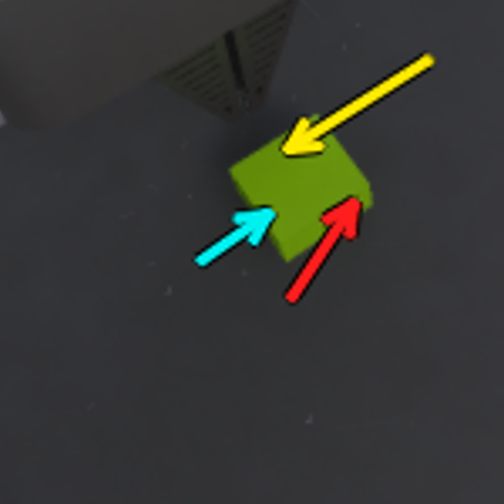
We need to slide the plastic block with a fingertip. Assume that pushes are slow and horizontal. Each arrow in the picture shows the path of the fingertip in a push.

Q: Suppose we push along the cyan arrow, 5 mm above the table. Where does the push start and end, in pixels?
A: From (201, 260) to (268, 214)

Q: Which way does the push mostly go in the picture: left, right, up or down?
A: right

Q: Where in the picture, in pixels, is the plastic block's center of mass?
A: (301, 187)

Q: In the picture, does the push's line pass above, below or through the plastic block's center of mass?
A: Through it

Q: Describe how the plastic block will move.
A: It slides along with almost no turn.
